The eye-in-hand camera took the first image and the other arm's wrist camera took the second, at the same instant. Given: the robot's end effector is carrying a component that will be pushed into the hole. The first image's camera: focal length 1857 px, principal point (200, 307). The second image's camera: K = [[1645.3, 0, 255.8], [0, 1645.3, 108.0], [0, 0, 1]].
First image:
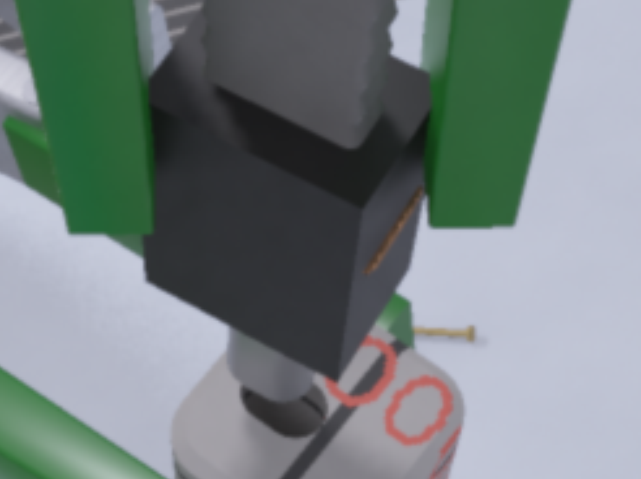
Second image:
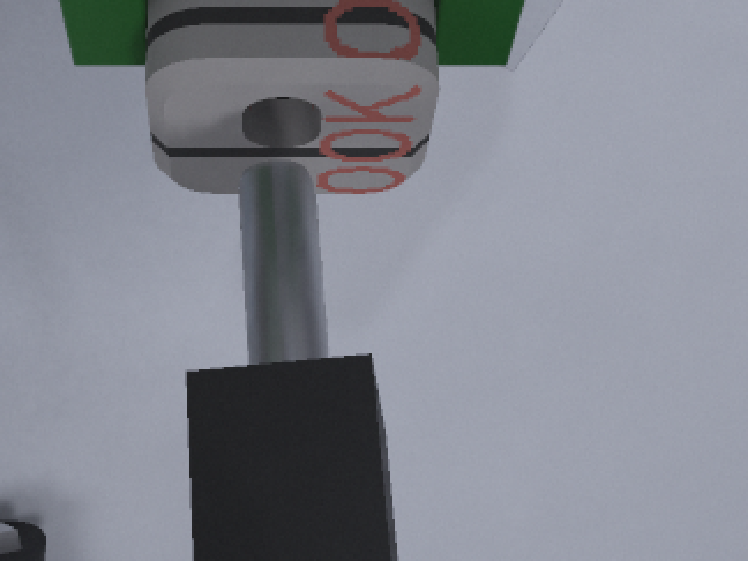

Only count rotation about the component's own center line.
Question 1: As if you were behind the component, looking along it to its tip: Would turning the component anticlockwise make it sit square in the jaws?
yes

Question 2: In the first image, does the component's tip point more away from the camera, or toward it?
away

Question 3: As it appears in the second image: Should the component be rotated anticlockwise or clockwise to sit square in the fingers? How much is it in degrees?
31 deg anticlockwise

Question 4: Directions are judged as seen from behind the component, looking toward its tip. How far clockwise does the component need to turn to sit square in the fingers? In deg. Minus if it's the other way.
-31
